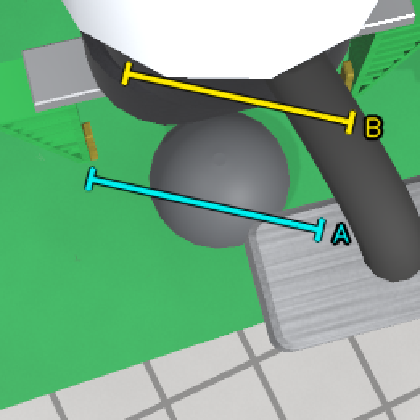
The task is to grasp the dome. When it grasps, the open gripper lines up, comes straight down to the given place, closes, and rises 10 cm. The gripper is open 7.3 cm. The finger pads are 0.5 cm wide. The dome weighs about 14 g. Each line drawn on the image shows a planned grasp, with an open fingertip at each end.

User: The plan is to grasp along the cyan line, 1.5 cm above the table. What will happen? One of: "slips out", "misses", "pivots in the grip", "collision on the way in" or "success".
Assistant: slips out
